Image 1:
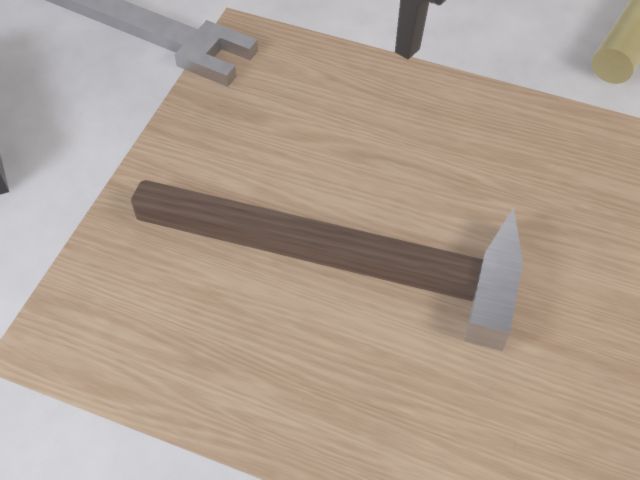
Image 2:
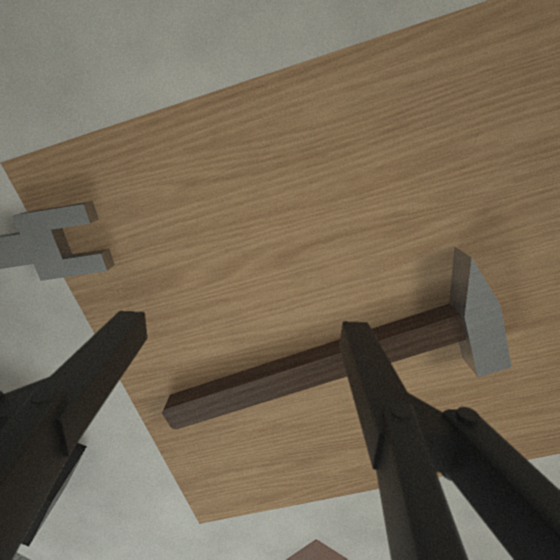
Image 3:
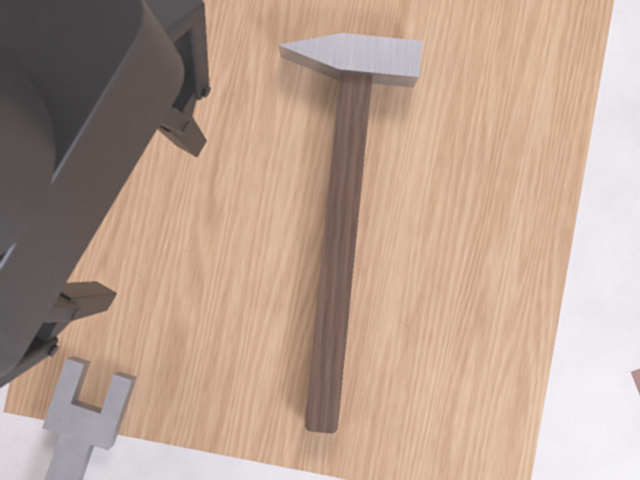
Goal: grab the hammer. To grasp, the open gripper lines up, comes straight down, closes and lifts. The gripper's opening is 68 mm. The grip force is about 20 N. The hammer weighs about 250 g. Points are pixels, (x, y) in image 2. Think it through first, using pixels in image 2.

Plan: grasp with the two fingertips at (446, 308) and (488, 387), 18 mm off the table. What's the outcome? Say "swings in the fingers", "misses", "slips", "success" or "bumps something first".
Way in: clear.
The fingers overlap it by 3 mm from their tips.
They meet a corner or a slope.
That's too steep for friction to hold.
Answer: slips
